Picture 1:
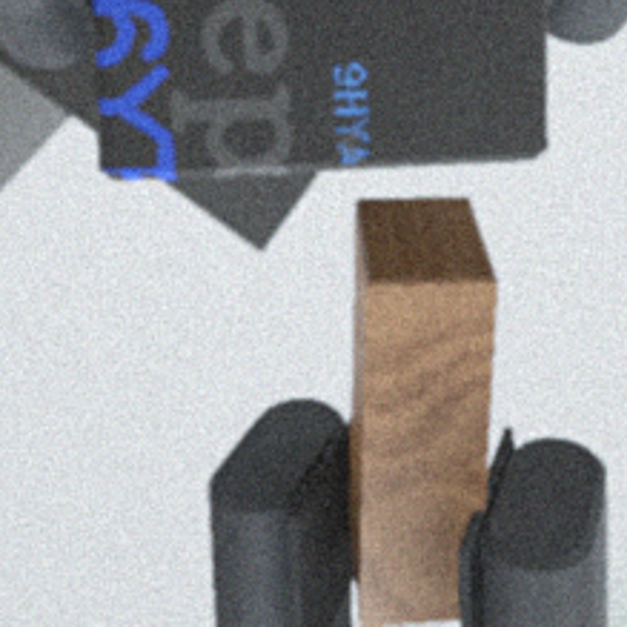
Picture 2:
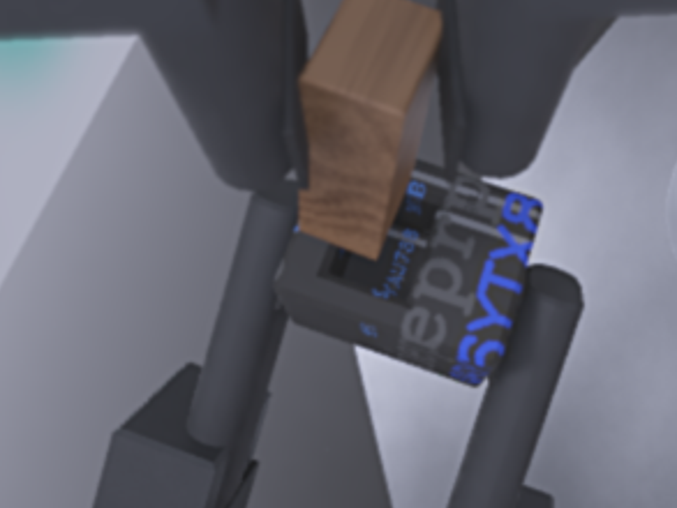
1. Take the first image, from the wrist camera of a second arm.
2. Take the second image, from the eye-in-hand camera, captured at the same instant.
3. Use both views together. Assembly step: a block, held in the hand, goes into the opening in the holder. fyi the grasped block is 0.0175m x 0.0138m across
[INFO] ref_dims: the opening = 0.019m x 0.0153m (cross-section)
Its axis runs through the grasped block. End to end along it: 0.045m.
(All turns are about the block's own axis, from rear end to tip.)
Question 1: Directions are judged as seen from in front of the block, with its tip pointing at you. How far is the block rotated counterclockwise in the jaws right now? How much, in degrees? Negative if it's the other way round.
23.4
